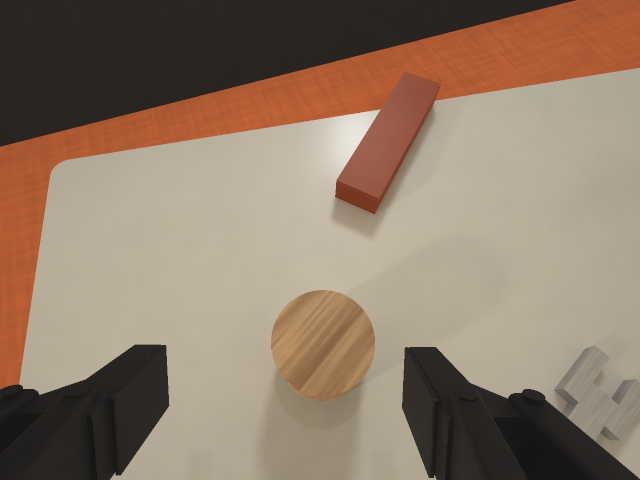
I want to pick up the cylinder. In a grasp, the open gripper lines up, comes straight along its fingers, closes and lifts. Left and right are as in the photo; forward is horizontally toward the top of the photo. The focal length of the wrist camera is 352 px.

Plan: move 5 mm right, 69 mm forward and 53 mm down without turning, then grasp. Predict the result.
The fingers miss it, and close on air.

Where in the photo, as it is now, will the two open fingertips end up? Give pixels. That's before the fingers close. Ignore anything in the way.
(238, 251) and (377, 252)

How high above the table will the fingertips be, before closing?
48 mm
